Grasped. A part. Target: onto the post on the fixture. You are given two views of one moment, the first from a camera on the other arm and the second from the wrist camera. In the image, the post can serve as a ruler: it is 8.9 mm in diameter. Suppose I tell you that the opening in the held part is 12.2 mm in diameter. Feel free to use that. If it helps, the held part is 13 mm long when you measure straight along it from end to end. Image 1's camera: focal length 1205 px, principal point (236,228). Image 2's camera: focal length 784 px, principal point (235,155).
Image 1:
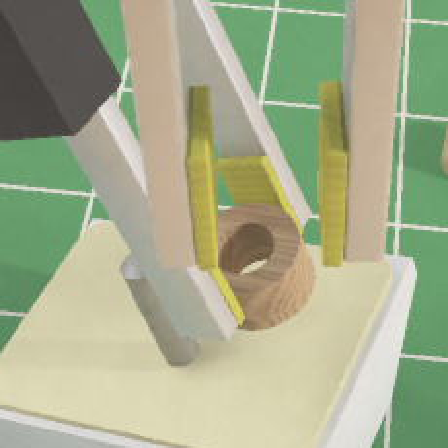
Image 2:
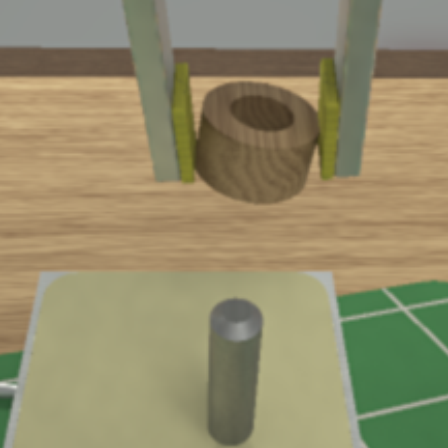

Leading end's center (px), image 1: (261,284)
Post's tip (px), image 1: (135,258)
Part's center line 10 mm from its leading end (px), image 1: (248,256)
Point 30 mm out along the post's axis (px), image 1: (86,157)
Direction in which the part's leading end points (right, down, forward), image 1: [0.28, 0.59, 0.75]
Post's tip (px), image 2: (236,311)
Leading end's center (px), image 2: (250,167)
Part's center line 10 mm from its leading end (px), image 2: (259,125)
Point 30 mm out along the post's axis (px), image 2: (244,170)
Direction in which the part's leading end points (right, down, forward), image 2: [-0.17, 0.80, 0.57]
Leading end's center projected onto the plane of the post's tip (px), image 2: (249,174)
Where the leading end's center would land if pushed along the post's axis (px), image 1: (264,290)
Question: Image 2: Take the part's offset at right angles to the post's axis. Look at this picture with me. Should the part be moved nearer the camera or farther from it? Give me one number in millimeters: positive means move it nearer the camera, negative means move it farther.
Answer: +34.2 mm
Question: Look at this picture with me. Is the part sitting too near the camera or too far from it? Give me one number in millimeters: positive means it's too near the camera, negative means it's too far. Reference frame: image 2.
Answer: -34.2 mm
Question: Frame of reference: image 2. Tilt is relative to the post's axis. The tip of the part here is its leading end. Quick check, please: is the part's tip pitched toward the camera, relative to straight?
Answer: Yes
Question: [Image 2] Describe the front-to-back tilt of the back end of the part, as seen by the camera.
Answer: Leaning away from the camera
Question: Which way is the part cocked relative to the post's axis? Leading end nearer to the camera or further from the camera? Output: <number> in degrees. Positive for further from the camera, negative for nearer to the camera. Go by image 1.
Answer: 8
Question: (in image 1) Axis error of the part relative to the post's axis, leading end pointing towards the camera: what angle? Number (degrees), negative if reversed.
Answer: -8
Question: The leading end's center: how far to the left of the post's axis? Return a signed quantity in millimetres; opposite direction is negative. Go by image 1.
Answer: -22.1
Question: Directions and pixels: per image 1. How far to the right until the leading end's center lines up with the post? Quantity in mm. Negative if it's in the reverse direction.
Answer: -22.1
